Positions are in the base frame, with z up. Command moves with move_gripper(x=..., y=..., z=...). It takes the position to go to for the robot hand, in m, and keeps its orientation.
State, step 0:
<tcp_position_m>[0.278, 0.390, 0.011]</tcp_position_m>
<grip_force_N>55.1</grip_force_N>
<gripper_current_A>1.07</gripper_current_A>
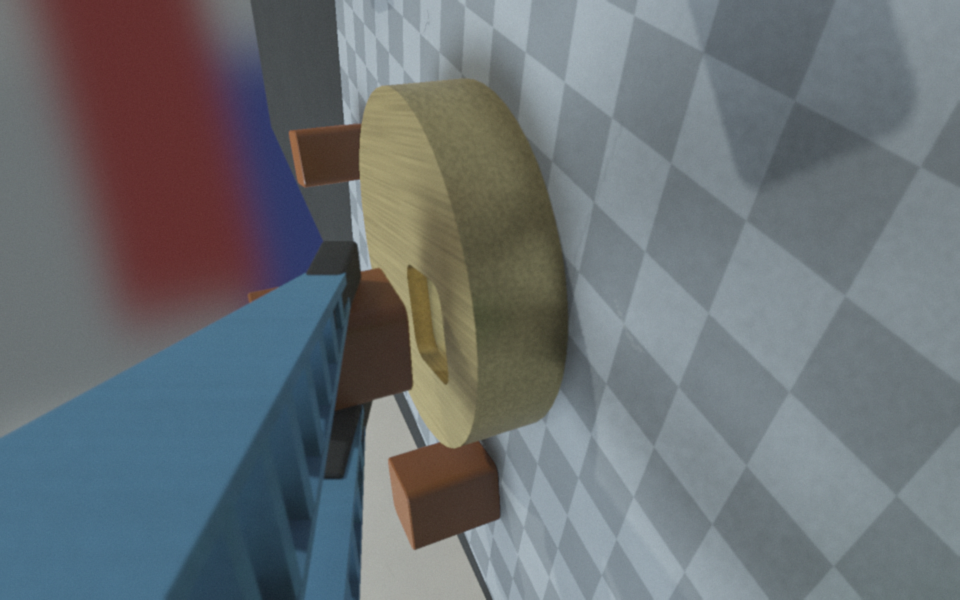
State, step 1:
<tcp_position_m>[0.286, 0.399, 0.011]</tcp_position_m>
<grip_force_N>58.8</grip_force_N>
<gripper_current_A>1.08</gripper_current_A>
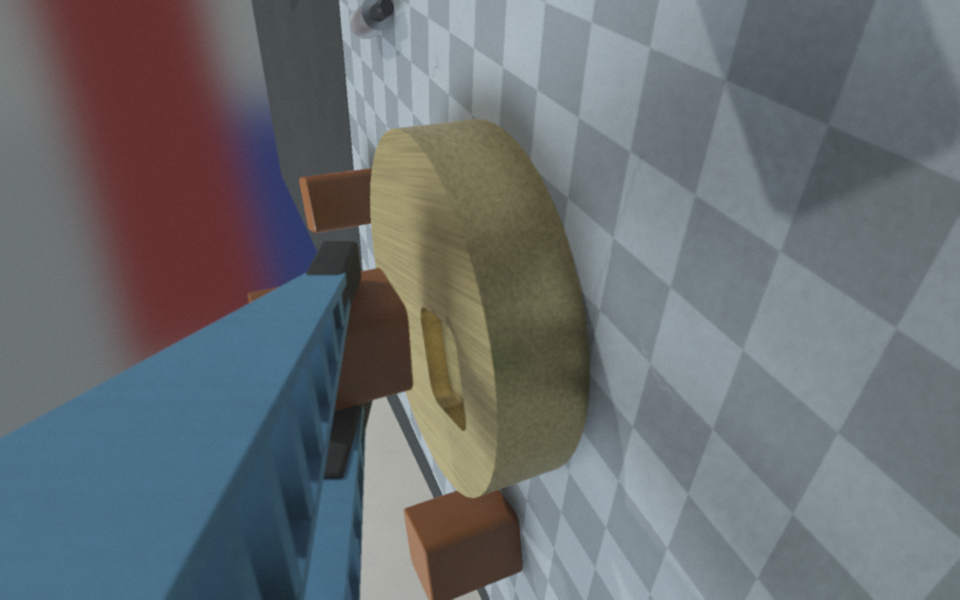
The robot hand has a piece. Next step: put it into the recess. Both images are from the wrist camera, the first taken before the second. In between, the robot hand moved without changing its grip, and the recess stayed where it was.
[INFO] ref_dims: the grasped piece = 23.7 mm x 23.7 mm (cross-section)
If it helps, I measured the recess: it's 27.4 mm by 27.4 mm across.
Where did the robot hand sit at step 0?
[0.278, 0.390, 0.011]
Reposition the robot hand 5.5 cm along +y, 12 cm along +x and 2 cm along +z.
move_gripper(x=0.406, y=0.454, z=0.031)
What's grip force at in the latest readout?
58.8 N
